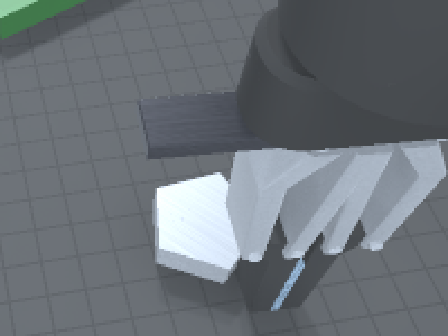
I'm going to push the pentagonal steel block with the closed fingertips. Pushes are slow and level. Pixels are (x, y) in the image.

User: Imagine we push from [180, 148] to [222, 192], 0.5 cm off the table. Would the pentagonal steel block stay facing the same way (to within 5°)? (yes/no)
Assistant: no
